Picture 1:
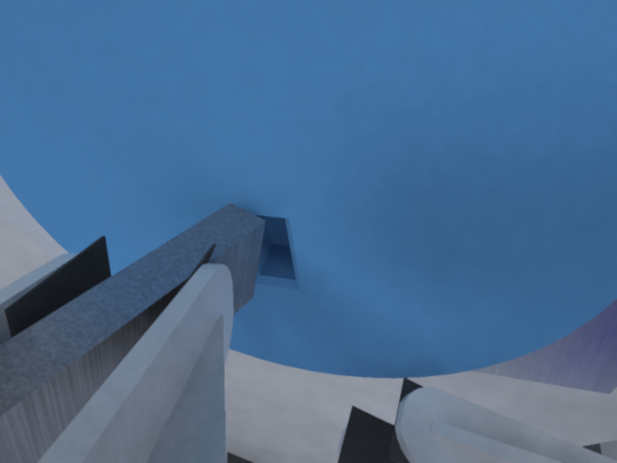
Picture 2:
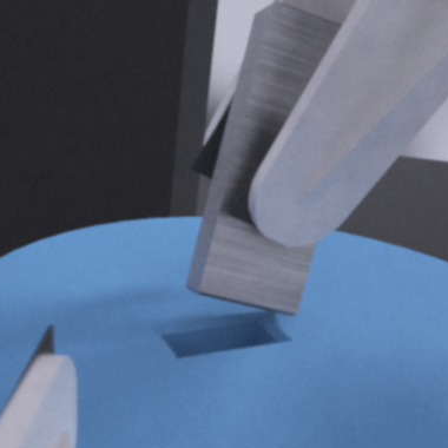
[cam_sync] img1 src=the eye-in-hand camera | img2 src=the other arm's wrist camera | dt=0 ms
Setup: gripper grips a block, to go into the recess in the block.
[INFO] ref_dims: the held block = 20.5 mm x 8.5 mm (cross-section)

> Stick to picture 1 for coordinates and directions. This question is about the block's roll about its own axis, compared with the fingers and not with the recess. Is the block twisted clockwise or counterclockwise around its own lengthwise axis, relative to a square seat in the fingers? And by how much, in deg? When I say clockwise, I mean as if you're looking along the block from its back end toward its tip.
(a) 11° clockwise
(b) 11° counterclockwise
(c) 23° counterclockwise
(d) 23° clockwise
a
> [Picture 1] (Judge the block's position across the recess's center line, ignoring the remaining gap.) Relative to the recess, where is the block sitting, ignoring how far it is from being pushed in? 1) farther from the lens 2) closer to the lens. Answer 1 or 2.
2
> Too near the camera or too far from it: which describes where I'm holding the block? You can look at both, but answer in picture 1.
Too near the camera.
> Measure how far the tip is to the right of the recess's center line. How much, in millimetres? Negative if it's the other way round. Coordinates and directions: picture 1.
-5
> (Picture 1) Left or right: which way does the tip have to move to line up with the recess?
right
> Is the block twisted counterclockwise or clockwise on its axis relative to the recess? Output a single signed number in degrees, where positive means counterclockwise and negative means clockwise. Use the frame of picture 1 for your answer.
-10
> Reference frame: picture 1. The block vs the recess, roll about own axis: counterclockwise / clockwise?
clockwise
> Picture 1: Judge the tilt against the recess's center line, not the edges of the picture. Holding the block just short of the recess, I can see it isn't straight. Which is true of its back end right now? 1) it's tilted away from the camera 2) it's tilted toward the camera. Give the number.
2
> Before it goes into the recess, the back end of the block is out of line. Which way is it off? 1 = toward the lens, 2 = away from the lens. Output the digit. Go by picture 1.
1
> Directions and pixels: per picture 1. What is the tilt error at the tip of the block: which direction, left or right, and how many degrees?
Right, 21°
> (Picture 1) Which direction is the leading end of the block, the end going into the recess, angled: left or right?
right
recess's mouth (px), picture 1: [269, 253]
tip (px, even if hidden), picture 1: [244, 250]
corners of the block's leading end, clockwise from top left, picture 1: [234, 205], [264, 220], [252, 291], [226, 276]
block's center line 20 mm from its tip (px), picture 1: [175, 303]
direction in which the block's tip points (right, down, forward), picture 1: [0.48, -0.43, 0.76]
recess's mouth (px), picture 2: [221, 333]
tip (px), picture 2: [239, 303]
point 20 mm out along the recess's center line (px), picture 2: [234, 234]
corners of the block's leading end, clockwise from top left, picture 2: [188, 289], [275, 310], [291, 316], [200, 295]
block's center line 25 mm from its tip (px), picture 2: [273, 175]
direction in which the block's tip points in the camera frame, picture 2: [-0.24, 0.97, 0.09]
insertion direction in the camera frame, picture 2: [-0.07, 0.89, 0.45]
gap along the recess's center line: 4 mm
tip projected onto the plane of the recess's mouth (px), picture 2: [237, 321]
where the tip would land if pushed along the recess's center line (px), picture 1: [250, 236]
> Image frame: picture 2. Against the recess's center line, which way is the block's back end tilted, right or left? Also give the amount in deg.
7° right
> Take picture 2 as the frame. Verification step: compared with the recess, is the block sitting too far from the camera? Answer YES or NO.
YES
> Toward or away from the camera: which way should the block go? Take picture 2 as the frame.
Toward the camera
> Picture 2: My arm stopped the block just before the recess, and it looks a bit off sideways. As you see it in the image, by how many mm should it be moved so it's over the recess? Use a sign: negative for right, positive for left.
+3 mm
